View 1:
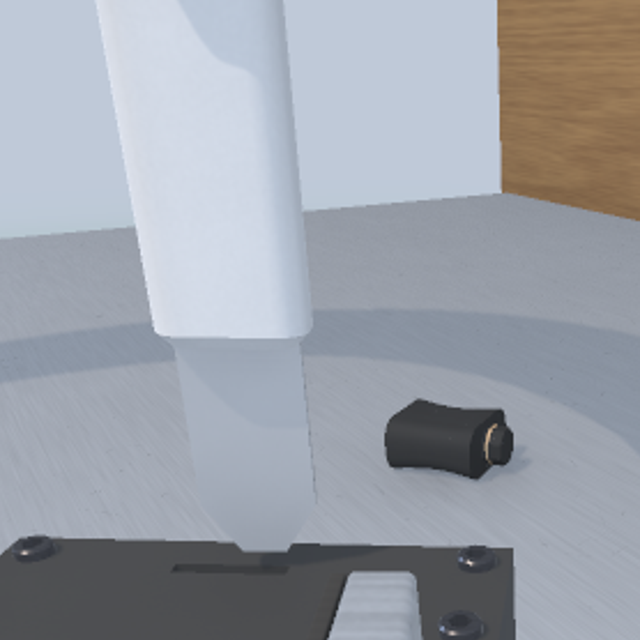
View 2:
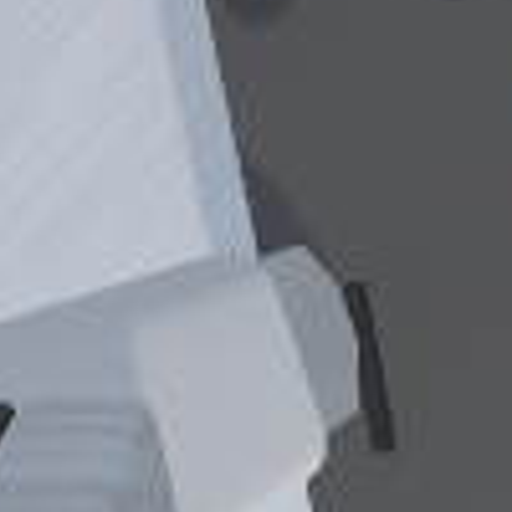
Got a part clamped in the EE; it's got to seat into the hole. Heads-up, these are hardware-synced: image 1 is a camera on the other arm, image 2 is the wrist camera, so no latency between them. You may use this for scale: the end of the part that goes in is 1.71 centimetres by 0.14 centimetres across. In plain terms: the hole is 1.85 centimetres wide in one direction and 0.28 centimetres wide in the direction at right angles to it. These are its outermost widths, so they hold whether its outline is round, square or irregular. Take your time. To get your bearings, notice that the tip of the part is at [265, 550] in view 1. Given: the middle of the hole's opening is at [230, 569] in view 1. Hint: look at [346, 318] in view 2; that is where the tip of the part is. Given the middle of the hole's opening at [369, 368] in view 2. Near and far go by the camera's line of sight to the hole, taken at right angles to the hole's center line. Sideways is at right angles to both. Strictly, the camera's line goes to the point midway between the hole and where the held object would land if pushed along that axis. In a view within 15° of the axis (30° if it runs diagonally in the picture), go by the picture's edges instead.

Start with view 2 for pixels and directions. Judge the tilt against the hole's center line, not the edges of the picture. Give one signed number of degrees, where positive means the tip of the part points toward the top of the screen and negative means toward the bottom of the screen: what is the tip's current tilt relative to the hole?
-2
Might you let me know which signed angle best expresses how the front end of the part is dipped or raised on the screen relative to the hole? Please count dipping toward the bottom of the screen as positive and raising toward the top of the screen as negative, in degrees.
+2°
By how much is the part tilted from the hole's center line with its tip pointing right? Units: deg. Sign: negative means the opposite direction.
2
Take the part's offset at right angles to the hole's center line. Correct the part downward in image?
Yes
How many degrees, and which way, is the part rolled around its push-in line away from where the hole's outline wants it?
8° counterclockwise.
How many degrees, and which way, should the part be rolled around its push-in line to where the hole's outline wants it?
8° clockwise.
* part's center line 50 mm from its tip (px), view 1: [219, 203]
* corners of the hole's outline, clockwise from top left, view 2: [338, 284], [365, 280], [398, 451], [372, 455]
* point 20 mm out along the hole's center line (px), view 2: [322, 411]
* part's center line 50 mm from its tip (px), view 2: [167, 413]
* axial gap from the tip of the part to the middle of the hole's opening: 3.2 mm
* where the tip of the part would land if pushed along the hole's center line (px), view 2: [353, 312]
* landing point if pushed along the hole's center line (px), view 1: [269, 568]
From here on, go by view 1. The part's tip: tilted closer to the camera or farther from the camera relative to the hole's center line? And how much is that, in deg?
closer, 1°
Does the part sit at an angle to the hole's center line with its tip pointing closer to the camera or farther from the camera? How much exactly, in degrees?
closer, 1°
